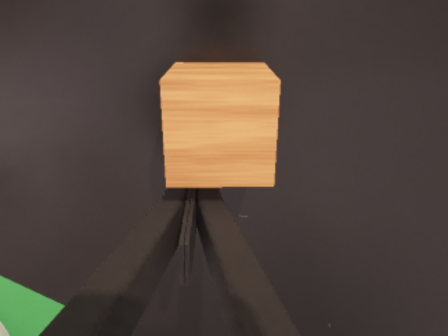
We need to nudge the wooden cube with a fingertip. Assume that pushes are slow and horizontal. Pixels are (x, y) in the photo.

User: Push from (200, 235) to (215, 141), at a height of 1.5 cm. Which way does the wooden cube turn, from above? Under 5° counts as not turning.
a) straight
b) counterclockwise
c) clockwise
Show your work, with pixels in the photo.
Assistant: In the photo, it goes mostly up.
The center of mass is at (220, 118).
The push's line passes through the center of mass.
Pushing up, through the center of mass, slides it with almost no turn.
Answer: a
